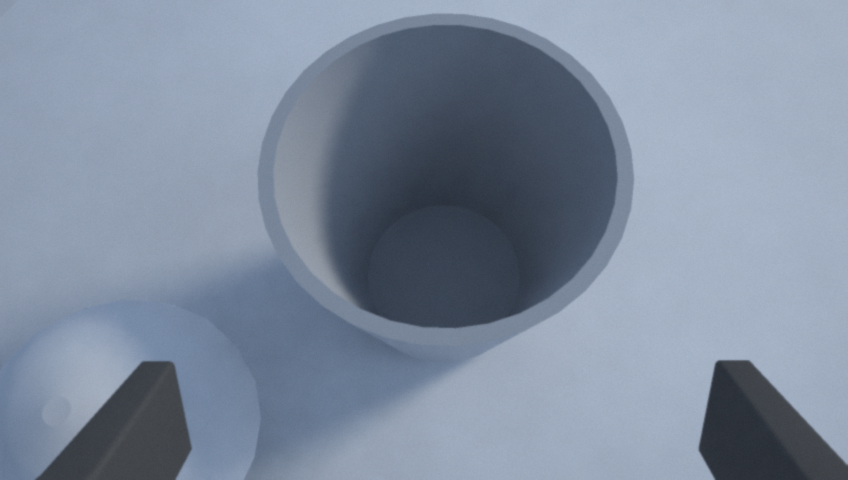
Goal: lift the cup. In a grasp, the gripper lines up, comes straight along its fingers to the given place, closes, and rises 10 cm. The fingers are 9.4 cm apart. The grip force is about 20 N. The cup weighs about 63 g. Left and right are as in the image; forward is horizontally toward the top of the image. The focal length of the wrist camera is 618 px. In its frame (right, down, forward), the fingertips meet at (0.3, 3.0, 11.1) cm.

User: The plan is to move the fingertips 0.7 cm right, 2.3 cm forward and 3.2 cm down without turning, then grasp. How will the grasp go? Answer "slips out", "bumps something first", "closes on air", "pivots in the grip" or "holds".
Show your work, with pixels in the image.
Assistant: Open fingertips: (278, 325) and (668, 323)
Their height above the table: 5.3 cm
Way in: clear.
The fingers overlap it by 2.5 cm from their tips.
They meet a corner or a slope.
That's too steep for friction to hold.
Answer: slips out

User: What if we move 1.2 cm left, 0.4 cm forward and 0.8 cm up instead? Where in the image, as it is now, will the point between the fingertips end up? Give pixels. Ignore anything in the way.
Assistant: (370, 376)

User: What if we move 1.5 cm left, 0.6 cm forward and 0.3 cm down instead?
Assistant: (360, 375)

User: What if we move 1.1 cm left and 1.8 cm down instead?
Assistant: (389, 419)

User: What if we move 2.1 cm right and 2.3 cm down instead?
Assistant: (538, 421)

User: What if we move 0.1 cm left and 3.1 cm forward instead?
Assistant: (436, 247)

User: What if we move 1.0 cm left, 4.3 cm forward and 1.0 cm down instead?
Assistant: (393, 214)

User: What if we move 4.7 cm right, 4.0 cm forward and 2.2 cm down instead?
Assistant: (641, 245)

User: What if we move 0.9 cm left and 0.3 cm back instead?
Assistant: (390, 426)
